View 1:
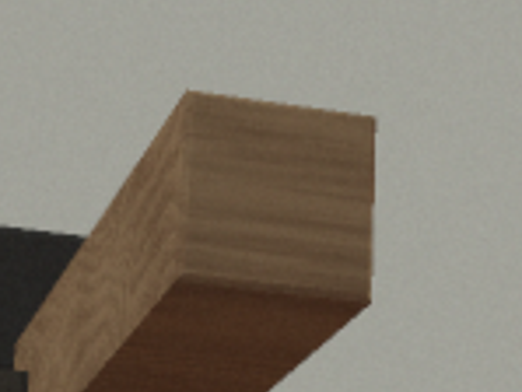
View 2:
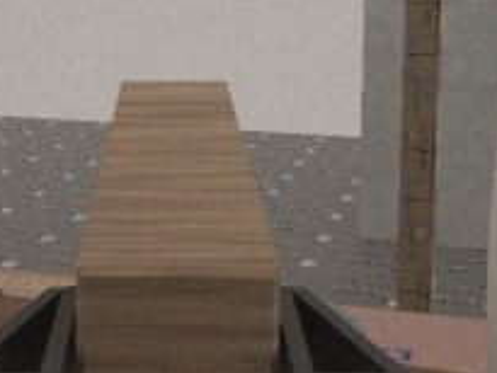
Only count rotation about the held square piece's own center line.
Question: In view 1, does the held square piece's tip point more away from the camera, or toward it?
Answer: Toward
